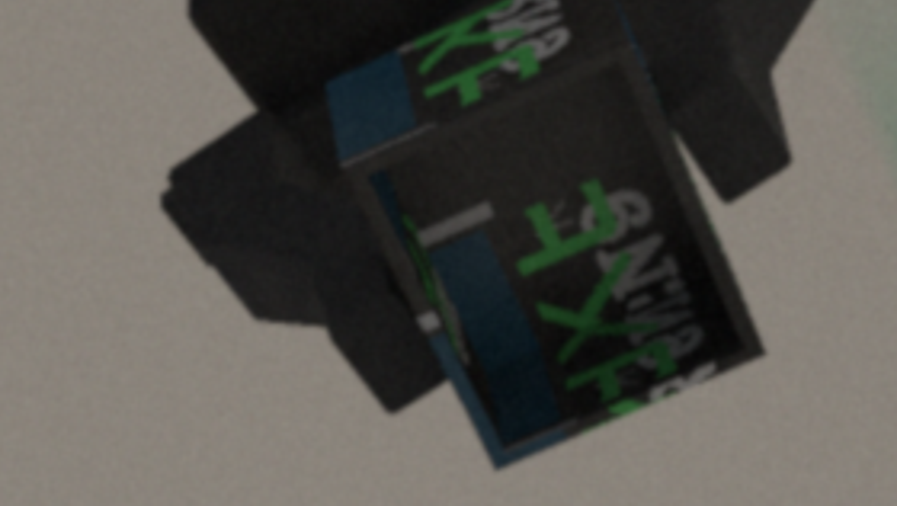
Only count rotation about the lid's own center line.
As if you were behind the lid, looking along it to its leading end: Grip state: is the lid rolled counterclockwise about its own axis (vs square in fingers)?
yes
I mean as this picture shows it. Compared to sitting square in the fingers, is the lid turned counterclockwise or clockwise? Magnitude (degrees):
clockwise, 9.7°
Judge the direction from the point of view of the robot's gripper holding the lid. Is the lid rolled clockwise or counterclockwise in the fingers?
counterclockwise
